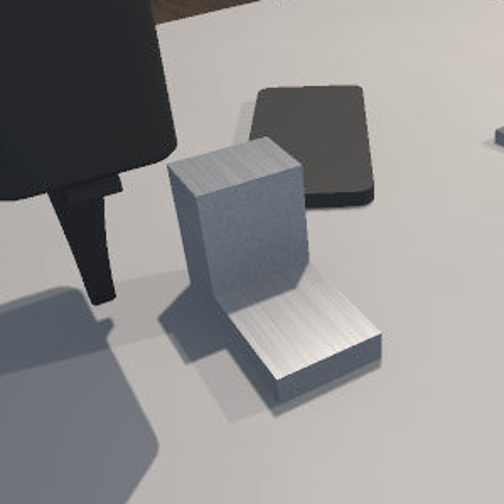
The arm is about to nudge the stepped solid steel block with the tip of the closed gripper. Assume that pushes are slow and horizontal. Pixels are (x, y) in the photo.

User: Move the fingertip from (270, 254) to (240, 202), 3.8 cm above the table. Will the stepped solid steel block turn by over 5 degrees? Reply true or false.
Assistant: false

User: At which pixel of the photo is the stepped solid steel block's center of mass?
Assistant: (257, 253)

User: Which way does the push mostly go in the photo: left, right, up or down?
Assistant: up
